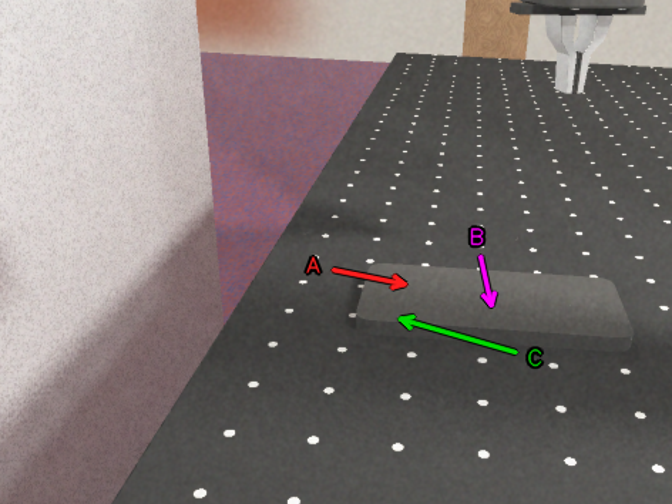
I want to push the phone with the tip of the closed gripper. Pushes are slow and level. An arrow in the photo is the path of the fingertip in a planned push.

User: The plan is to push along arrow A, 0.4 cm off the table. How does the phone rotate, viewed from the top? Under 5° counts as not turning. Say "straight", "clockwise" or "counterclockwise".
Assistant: straight
